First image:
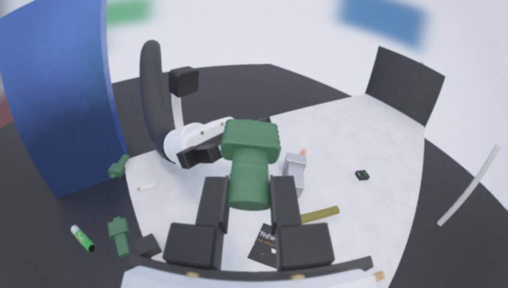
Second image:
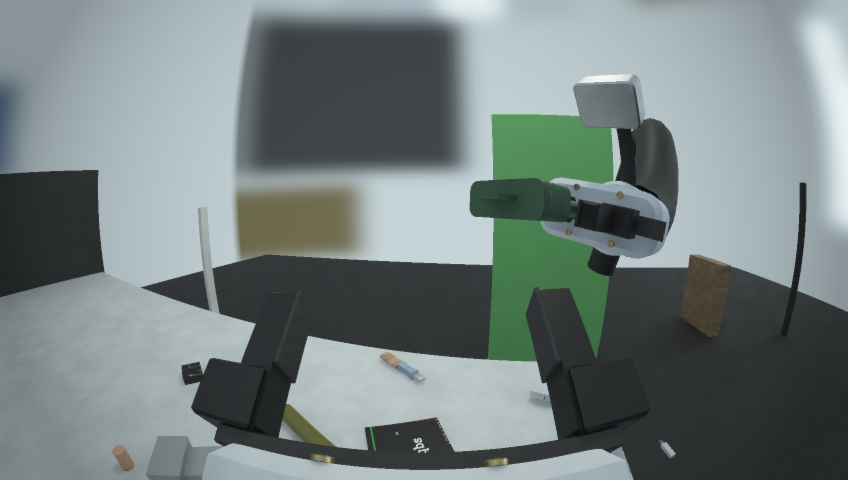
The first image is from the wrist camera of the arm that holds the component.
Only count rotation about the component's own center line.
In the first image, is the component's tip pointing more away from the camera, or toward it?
Away

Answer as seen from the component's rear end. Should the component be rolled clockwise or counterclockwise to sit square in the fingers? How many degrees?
Counterclockwise, 9°

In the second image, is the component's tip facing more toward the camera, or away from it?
Toward
